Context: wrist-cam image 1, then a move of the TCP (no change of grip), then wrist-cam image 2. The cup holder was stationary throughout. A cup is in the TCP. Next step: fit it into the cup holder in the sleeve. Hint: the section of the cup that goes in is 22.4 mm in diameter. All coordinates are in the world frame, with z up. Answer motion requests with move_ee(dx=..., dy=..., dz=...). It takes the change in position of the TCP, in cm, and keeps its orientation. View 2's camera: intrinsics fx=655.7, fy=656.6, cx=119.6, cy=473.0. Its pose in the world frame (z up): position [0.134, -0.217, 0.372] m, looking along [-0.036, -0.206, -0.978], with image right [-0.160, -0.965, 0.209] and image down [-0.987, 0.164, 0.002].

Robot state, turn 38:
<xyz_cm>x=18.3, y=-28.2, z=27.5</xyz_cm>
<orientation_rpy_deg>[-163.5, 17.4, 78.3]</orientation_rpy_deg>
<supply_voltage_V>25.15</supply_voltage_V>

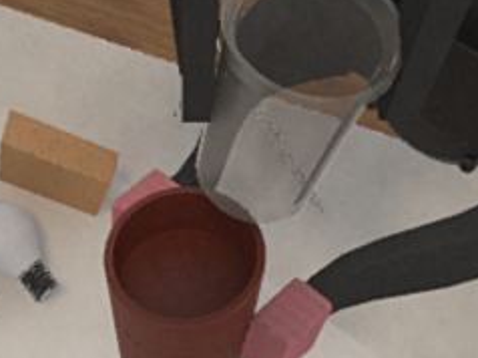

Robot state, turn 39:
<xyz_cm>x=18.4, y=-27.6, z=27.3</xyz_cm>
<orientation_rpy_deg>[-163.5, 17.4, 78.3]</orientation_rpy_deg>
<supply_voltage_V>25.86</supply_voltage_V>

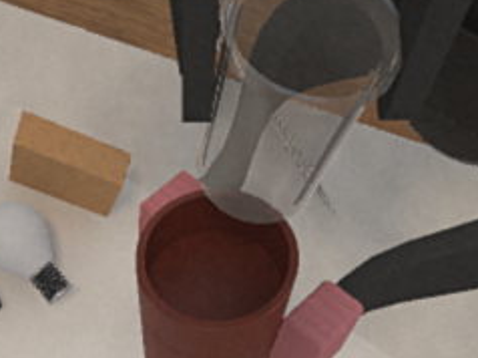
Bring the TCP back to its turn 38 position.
move_ee(dx=-0.1, dy=-0.6, dz=0.2)
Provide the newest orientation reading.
[-163.5, 17.4, 78.3]
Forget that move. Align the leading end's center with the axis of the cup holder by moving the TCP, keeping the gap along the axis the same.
move_ee(dx=-1.0, dy=0.9, dz=0.1)
